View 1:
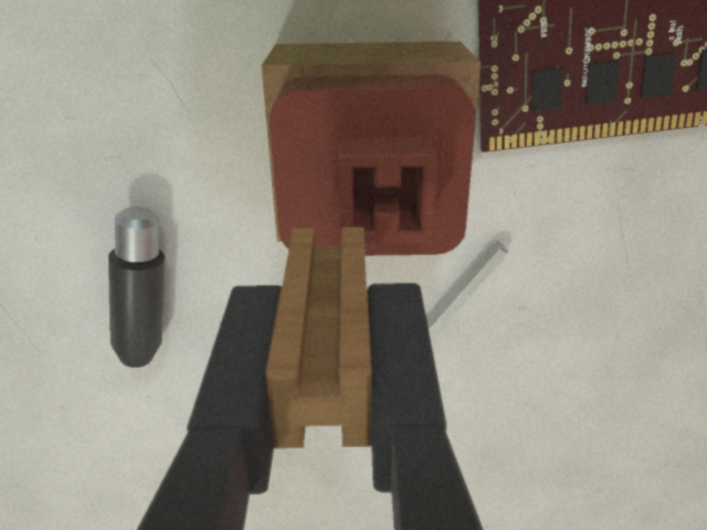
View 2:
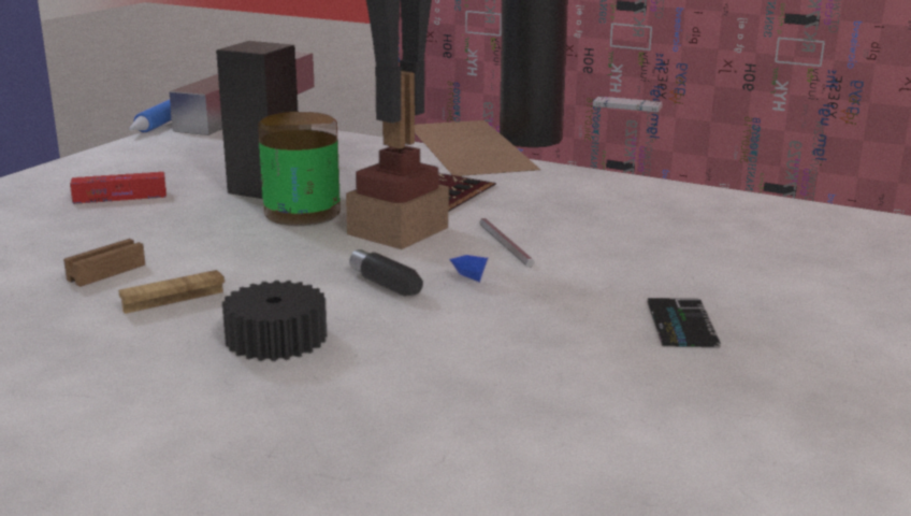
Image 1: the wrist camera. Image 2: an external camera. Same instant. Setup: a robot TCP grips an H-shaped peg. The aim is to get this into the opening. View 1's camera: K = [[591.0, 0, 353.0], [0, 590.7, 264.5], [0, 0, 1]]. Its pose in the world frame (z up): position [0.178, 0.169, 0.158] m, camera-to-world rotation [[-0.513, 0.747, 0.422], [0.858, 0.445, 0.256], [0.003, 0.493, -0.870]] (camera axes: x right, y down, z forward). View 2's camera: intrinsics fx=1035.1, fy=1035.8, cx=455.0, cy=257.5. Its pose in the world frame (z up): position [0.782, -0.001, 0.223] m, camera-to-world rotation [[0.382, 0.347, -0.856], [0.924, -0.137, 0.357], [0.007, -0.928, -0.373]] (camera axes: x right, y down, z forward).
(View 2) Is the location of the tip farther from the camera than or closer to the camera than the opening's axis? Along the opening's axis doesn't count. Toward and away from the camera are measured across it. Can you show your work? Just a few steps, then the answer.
View 2: tip at x=398, y=144, opening at x=399, y=149
View 1: tip at x=329, y=257, opening at x=387, y=201
Let g be the gap along the axis, d the offset away from view 2's camera, and s the offset to the right in view 2
s ≈ -0.5 mm
In view 2 it looks 2.6 mm out along the axis: 0.96 g + 0.27 d = 2.6
In view 1 it looks -12.4 mm across the axis (right is positive): 0.86 d + 0.52 s = -12.4
Solving: g = 6.7 mm, d = -14.1 mm
=> Closer
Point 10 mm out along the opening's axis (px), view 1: x=390, y=223
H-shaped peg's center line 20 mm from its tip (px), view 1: x=326, y=317
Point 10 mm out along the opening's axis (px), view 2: x=399, y=133
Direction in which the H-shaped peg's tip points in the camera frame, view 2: [-0.01, 0.93, 0.37]
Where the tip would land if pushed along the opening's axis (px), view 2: x=398, y=155
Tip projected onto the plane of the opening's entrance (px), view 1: x=330, y=241
